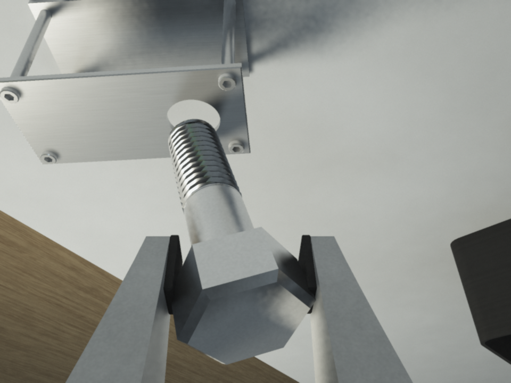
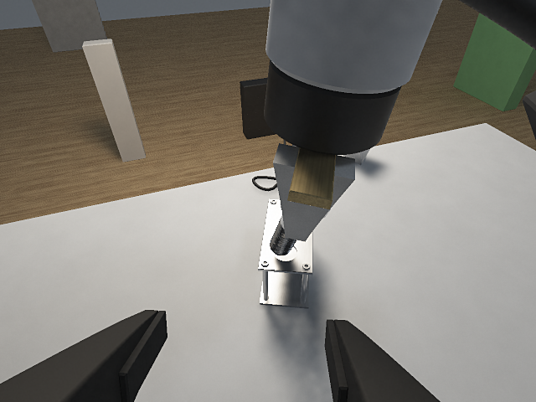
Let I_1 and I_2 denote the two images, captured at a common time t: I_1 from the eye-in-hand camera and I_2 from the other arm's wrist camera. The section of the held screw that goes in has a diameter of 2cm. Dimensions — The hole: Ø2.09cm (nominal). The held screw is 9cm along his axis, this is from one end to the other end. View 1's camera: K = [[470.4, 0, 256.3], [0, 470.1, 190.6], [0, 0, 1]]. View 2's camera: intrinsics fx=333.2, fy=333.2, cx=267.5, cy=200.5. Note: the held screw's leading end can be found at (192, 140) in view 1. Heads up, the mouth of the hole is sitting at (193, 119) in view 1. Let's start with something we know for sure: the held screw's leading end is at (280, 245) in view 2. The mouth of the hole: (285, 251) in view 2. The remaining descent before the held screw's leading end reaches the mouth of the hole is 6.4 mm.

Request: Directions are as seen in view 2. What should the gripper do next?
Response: Tilt the held screw's back end 13° left and 16° away from the camera, pivoting on its tip. Move the held screw 4.6 mm right and 0.9 mm towards the camera. Then guide it straight in.
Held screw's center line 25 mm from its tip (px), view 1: (204, 176)
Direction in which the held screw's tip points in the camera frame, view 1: [-0.26, -0.59, 0.76]
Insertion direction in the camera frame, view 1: [-0.02, -0.80, 0.61]
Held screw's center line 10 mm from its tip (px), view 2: (282, 240)
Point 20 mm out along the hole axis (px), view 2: (285, 235)
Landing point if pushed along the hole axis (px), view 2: (280, 250)
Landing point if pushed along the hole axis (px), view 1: (193, 128)

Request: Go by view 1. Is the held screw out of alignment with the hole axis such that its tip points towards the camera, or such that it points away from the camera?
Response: Away

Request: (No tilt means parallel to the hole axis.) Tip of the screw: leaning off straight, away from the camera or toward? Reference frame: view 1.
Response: Away
